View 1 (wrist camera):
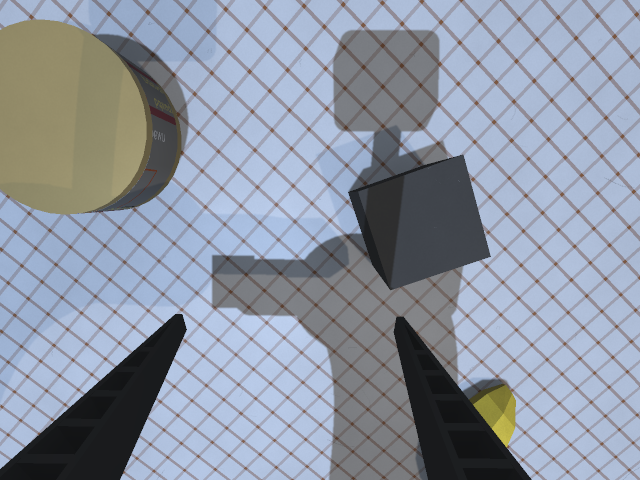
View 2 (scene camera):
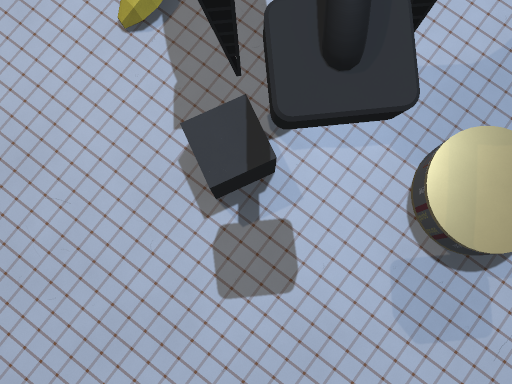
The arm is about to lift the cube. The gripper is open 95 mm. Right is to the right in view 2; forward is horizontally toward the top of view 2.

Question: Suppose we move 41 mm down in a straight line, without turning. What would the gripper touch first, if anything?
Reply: Nothing
